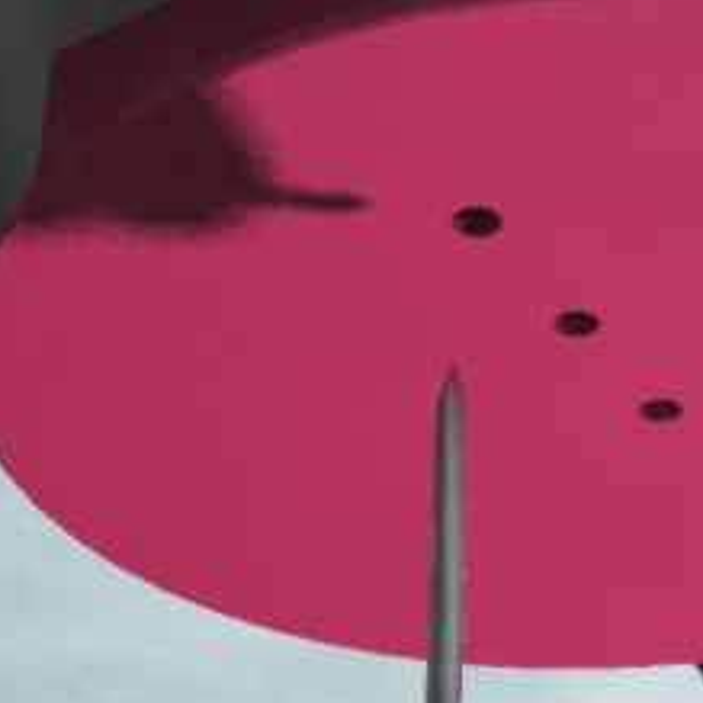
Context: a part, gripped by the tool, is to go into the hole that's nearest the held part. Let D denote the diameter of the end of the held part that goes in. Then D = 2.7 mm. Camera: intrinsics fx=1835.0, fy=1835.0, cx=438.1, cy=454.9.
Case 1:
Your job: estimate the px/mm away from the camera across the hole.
7.0
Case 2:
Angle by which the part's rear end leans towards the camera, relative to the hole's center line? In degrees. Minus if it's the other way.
-3.8
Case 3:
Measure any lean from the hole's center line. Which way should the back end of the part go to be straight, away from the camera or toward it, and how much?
Toward the camera, 3.8 degrees.
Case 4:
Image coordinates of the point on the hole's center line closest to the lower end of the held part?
[476, 369]
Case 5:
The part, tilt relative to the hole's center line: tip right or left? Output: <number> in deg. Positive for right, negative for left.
1.4
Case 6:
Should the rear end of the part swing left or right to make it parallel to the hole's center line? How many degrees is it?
1.4° right
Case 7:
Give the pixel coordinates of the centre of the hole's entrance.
[476, 223]
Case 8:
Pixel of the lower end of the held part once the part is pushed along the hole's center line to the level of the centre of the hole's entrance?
[453, 217]
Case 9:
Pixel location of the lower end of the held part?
[453, 364]
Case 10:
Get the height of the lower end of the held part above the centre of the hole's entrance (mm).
14.5
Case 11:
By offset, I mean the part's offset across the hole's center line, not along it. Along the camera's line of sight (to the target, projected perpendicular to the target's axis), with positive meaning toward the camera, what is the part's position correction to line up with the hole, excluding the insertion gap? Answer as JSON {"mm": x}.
{"mm": -0.9}
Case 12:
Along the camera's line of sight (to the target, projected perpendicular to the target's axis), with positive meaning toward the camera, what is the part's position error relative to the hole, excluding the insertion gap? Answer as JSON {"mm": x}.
{"mm": 0.9}
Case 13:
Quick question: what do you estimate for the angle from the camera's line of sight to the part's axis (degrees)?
61.9
